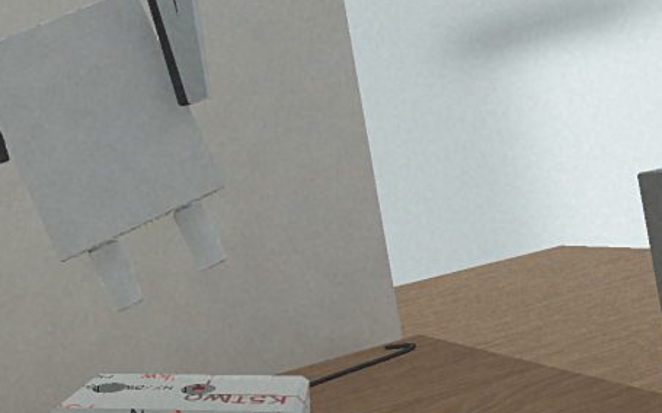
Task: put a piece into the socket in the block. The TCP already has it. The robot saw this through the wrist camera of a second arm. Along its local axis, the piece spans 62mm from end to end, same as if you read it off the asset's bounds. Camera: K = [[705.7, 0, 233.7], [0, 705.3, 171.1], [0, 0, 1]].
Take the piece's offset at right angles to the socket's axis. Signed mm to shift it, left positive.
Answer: 4.8 mm
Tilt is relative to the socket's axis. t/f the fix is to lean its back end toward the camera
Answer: true
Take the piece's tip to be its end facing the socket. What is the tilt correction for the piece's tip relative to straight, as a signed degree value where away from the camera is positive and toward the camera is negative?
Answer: +3.7°
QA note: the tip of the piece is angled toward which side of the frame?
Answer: Right
